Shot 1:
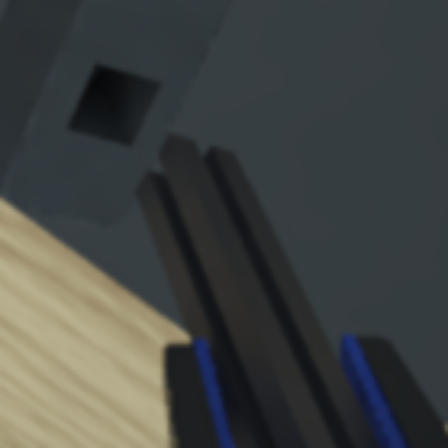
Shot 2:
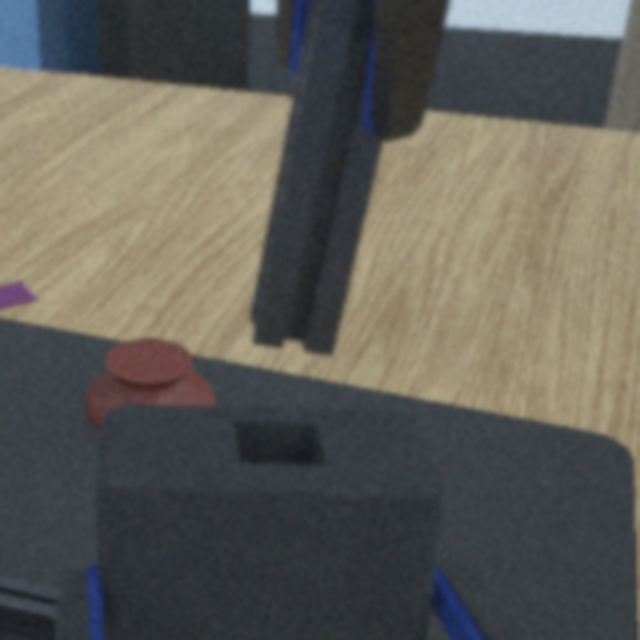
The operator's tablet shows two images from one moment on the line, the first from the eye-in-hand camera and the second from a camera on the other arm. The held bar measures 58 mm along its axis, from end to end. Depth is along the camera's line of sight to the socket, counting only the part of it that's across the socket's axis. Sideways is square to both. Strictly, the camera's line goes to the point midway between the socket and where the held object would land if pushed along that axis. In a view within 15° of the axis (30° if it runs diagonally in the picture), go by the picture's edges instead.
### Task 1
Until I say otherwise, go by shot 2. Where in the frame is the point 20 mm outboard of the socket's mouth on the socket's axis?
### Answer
(287, 296)
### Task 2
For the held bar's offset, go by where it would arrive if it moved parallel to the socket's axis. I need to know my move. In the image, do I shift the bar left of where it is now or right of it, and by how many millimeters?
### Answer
Left of it, 1 mm
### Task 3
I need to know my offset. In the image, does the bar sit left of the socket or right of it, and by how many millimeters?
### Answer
Right of it, 1 mm
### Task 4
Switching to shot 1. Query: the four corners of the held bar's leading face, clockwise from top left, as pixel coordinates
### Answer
(170, 132), (234, 152), (198, 208), (134, 190)
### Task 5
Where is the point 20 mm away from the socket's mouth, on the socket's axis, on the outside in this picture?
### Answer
(160, 182)
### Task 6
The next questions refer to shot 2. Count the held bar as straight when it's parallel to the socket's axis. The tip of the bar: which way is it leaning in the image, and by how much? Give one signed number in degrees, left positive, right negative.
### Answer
8°
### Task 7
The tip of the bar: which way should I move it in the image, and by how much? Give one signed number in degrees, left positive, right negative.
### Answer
-8°
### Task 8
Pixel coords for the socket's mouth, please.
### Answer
(278, 442)
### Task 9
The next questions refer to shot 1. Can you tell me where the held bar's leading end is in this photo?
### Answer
(184, 171)
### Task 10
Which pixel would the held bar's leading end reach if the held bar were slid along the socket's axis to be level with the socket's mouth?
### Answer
(156, 128)
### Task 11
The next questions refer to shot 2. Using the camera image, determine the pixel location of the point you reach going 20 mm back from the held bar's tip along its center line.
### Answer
(321, 187)
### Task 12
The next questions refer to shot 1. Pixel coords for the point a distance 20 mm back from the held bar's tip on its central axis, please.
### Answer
(230, 277)
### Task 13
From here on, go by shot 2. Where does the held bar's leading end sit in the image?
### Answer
(289, 334)
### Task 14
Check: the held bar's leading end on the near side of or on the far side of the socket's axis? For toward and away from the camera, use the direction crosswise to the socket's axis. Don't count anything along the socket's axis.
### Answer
Far side
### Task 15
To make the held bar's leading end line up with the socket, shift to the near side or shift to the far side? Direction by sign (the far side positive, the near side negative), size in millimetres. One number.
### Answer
-8
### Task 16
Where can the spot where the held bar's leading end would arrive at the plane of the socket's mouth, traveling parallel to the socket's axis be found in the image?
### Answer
(285, 413)
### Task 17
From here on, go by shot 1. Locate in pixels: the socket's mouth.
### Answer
(114, 105)
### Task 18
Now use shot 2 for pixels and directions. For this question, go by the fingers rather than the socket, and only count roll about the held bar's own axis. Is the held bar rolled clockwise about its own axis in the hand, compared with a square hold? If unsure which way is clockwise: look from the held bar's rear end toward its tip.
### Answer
Yes
